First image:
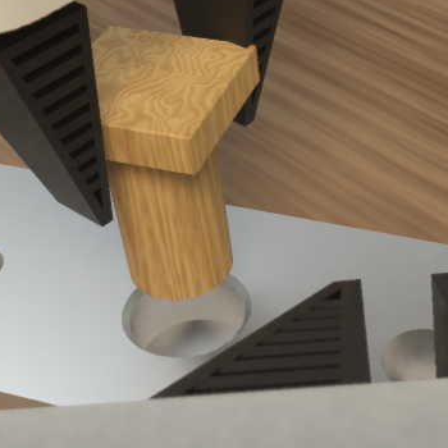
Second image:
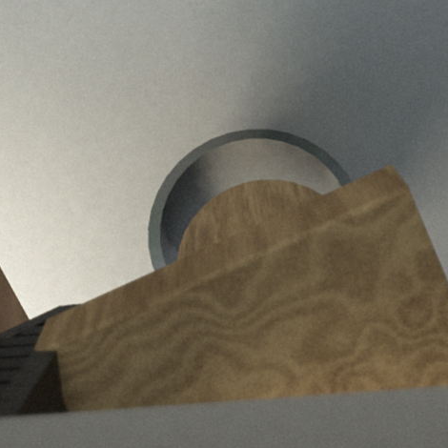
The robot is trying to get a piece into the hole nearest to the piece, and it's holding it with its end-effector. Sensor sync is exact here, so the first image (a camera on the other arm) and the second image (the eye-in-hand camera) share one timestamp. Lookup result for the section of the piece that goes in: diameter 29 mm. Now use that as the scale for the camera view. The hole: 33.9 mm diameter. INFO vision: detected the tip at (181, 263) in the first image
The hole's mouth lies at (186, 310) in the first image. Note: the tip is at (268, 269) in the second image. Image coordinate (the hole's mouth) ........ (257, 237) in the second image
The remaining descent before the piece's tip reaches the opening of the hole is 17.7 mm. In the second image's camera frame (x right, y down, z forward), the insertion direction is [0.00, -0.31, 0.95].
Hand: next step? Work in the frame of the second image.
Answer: It's lined up and straight, so slide it straight in.
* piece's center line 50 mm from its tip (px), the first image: (153, 114)
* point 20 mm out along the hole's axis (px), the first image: (176, 259)
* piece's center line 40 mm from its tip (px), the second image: (285, 365)
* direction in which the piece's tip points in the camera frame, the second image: [0.00, -0.31, 0.95]
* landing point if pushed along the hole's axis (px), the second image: (263, 239)
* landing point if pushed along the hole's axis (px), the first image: (190, 308)
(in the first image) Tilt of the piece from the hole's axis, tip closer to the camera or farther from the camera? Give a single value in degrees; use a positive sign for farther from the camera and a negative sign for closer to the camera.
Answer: 0
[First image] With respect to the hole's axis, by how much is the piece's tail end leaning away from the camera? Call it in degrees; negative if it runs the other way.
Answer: 0
